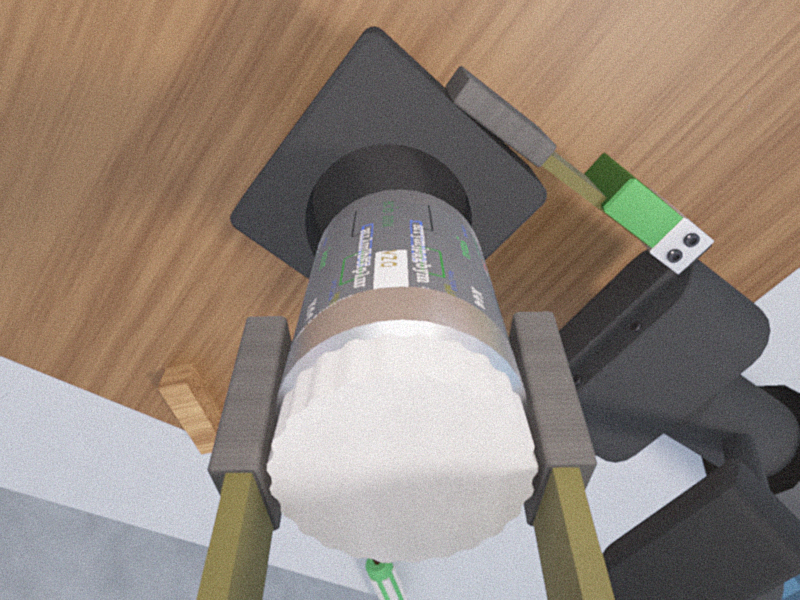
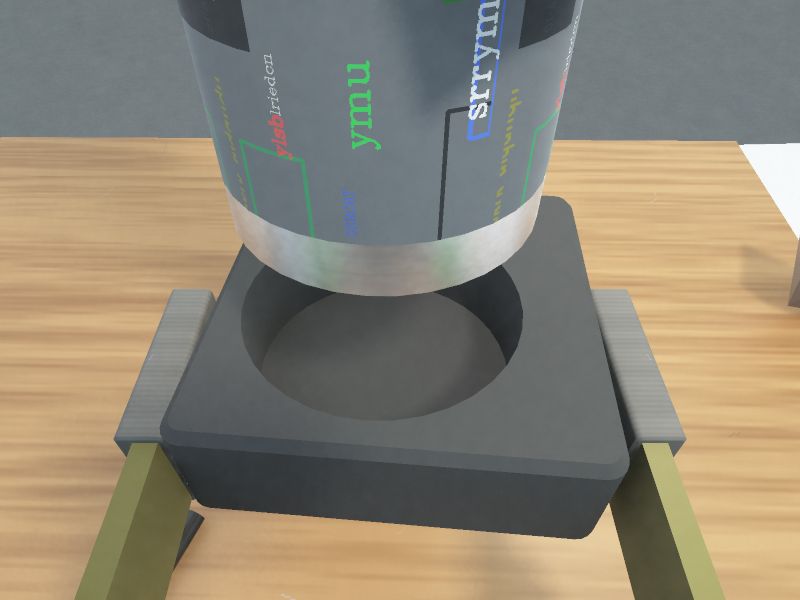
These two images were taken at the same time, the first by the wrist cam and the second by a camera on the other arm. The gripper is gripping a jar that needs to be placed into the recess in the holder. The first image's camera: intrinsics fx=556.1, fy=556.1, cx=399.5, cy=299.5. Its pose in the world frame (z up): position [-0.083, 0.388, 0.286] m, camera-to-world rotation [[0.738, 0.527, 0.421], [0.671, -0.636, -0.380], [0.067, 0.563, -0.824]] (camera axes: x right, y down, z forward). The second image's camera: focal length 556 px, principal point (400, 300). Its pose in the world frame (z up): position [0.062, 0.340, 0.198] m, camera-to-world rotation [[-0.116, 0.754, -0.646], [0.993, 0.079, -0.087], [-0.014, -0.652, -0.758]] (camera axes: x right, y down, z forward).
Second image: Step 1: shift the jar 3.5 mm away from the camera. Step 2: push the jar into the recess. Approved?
Yes. It's already straight, so go ahead.
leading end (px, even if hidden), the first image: (399, 266)
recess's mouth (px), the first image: (388, 227)
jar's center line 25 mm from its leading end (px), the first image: (399, 307)
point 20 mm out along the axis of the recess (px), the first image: (388, 251)
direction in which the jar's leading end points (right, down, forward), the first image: [-0.01, -0.51, 0.86]
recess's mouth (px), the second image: (382, 302)
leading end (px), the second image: (385, 201)
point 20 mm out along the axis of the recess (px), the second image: (380, 227)
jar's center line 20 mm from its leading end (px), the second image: (383, 91)
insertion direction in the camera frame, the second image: [0.00, 0.71, 0.70]
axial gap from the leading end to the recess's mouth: 28.4 mm
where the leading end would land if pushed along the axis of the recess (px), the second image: (387, 313)
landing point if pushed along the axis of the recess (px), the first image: (398, 230)
